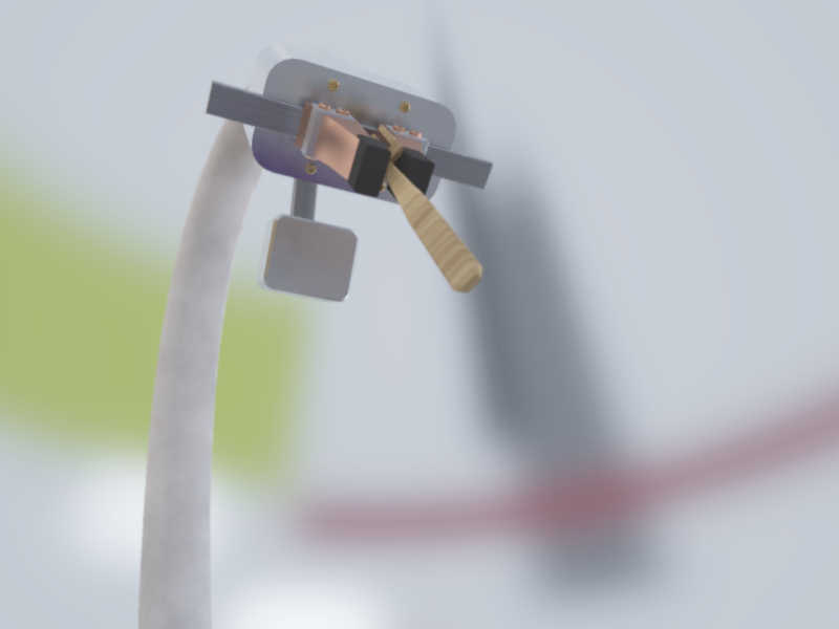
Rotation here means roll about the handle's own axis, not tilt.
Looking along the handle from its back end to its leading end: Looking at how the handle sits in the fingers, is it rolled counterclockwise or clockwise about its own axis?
counterclockwise

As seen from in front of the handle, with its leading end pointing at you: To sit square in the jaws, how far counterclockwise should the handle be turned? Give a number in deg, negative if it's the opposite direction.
26

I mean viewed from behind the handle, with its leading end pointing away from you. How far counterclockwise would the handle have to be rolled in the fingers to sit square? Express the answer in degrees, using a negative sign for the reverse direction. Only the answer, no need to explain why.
-26
